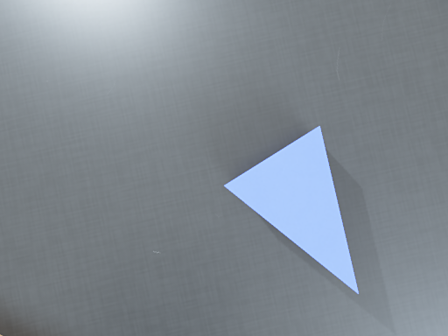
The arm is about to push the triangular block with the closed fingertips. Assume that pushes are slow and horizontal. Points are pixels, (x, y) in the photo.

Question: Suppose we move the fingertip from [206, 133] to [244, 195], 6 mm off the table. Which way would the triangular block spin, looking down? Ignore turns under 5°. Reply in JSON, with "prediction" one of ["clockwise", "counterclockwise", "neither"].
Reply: {"prediction": "counterclockwise"}
